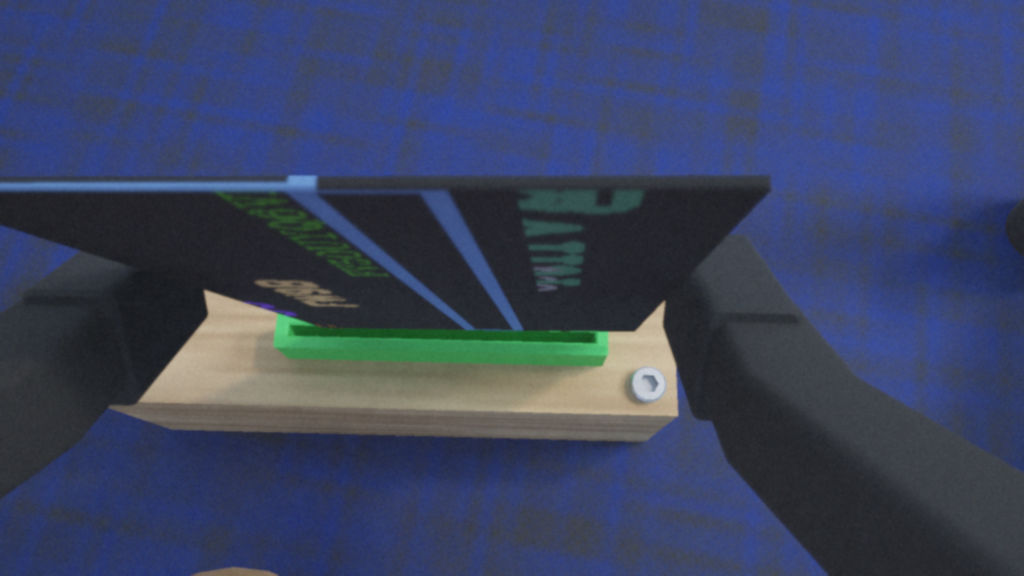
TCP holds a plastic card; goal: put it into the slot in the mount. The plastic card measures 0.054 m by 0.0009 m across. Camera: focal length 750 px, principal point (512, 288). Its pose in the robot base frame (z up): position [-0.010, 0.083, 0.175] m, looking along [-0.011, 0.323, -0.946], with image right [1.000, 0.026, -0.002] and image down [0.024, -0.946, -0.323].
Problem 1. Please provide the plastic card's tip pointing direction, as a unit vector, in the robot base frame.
[0.06, 0.18, -0.98]

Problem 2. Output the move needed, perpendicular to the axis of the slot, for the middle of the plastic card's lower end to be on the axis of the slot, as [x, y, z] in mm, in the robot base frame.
[-6.5, 0.0, 0.0]

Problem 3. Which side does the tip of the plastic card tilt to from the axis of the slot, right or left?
right

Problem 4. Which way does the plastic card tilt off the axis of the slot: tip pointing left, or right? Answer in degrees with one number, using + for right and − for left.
6

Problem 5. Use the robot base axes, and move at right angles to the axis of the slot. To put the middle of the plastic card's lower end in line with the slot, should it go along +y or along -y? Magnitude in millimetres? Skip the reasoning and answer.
0.0 mm

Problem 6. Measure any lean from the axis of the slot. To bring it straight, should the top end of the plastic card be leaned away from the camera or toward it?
Lean it 9 degrees away from the camera.

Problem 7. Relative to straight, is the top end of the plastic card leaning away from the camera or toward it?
It leans 9 degrees toward the camera.
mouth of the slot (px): (441, 333)
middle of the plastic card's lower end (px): (476, 327)
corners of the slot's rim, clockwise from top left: (290, 324), (594, 331), (594, 343), (288, 335)
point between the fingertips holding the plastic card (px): (433, 277)
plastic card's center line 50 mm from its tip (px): (423, 280)
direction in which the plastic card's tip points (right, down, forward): [0.07, 0.15, 0.99]
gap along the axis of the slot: 4.6 mm
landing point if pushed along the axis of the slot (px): (478, 334)
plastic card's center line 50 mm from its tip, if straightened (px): (455, 203)
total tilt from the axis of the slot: 11°
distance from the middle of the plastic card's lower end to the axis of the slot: 6.5 mm
